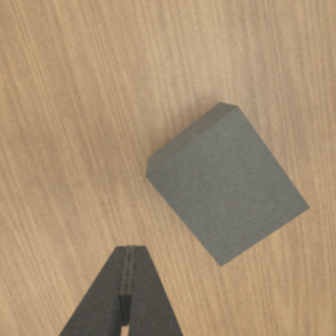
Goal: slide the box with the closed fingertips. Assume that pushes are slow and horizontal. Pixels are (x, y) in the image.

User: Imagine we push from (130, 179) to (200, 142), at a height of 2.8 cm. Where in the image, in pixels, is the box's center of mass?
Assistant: (220, 180)

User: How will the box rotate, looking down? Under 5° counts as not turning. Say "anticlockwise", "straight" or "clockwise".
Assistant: clockwise
